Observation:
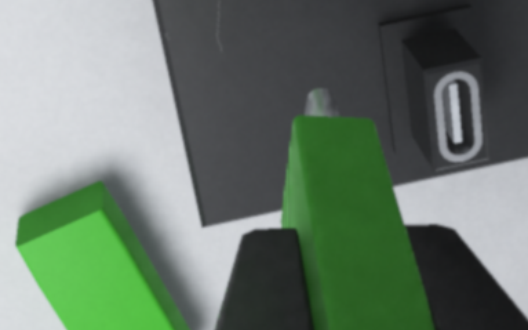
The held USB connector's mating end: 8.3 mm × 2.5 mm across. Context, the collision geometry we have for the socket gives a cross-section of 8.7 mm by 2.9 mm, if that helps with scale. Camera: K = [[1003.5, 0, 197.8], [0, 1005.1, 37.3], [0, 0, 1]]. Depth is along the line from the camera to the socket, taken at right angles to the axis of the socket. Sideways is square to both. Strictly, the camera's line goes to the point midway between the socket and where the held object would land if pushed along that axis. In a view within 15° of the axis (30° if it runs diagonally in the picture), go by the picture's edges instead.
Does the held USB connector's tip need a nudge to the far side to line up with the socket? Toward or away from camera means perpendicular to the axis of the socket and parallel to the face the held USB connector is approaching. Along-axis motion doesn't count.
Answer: yes
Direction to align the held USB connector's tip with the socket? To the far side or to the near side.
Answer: far side
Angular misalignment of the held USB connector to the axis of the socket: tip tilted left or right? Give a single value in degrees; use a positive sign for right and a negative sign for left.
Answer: 7
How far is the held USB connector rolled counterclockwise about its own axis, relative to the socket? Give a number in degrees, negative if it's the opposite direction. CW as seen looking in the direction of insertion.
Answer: -14
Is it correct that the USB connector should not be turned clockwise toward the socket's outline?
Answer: Yes
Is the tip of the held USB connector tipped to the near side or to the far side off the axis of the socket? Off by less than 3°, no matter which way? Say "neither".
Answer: neither
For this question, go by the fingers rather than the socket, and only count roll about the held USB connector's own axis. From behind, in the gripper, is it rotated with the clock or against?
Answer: with
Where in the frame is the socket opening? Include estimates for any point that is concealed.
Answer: [458, 117]
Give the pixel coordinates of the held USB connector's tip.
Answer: [316, 126]
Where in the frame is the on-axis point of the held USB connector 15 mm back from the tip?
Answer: [337, 230]
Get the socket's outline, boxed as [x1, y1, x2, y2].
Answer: [441, 78, 474, 155]
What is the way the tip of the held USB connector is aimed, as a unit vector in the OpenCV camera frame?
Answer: [0.00, -0.46, 0.89]
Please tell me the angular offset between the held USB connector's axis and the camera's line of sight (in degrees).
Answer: 33°
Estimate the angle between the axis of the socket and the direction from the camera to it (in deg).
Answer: 34°
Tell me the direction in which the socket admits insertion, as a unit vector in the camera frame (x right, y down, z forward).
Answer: [-0.10, -0.39, 0.92]
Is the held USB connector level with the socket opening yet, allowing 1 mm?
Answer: no
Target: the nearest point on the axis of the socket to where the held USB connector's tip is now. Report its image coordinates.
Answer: [482, 150]
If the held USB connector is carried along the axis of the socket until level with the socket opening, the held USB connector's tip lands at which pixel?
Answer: [302, 93]
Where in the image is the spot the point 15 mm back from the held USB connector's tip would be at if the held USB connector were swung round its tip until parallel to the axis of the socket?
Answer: [357, 216]
